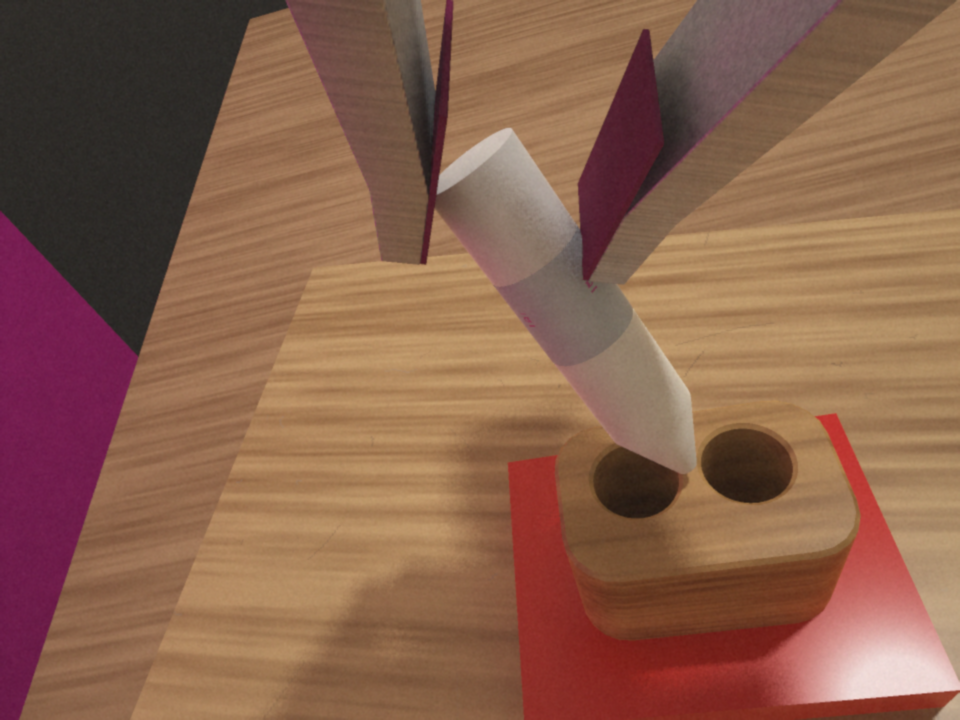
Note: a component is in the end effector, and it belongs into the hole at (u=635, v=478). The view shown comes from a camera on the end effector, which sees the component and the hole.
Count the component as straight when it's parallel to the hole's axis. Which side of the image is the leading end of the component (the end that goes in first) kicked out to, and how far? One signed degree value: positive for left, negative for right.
-25.2°

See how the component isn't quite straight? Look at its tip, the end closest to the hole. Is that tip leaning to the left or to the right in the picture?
Right

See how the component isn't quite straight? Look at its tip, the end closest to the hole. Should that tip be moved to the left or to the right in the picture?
Left

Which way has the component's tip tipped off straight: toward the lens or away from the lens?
Toward the lens, by 15.1°.

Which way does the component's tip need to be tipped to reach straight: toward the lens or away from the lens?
Away from the lens, by 15.1°.

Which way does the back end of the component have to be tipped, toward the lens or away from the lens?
Toward the lens

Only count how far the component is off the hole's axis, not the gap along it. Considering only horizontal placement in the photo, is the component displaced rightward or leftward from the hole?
It's displaced rightward.

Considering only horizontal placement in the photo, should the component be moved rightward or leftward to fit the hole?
It should be moved leftward.
